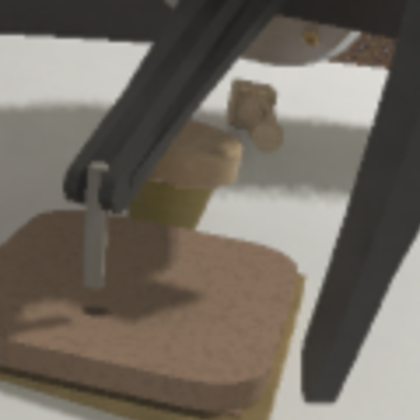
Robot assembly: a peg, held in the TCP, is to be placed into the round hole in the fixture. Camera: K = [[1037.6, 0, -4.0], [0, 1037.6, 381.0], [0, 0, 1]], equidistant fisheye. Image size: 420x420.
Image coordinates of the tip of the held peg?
(92, 285)
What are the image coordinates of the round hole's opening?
(96, 310)
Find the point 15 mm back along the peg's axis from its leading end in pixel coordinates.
(96, 222)
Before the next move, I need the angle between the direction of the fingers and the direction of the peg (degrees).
61.2
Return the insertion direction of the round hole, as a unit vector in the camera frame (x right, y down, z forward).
[-0.05, 0.87, 0.48]
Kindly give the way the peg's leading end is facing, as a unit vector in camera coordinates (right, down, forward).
[-0.02, 0.89, 0.46]
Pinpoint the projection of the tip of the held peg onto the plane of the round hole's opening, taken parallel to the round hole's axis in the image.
(89, 315)
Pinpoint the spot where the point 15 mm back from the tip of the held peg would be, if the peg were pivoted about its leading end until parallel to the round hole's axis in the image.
(98, 223)
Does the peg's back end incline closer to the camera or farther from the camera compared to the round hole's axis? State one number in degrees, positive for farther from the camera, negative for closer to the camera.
1.1
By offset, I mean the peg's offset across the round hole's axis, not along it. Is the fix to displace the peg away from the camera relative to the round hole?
Yes
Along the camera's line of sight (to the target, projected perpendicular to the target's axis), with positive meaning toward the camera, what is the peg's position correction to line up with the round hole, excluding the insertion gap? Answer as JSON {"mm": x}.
{"mm": -3.0}
